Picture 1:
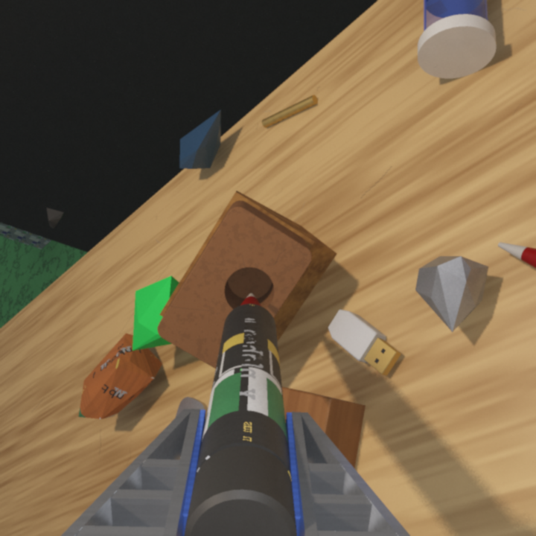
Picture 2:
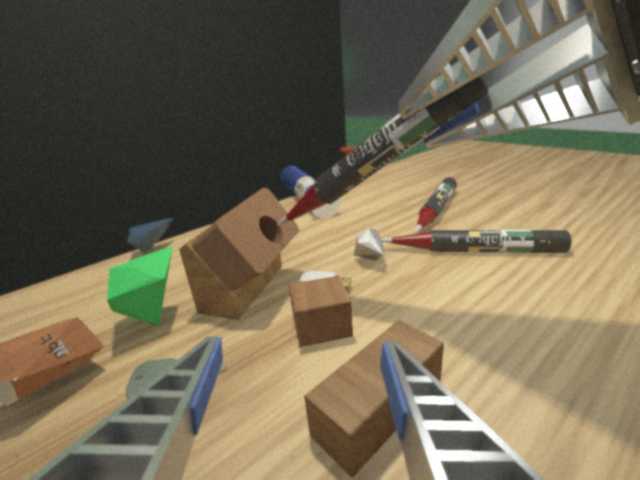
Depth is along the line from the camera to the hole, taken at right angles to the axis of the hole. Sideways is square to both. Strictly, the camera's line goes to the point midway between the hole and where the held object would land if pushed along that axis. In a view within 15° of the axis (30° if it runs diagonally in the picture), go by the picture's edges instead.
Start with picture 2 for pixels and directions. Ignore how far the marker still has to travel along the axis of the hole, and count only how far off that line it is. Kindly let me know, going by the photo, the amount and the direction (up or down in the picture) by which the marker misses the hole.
Down, 1 mm
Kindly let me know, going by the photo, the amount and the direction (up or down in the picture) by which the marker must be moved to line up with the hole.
Up, 1 mm
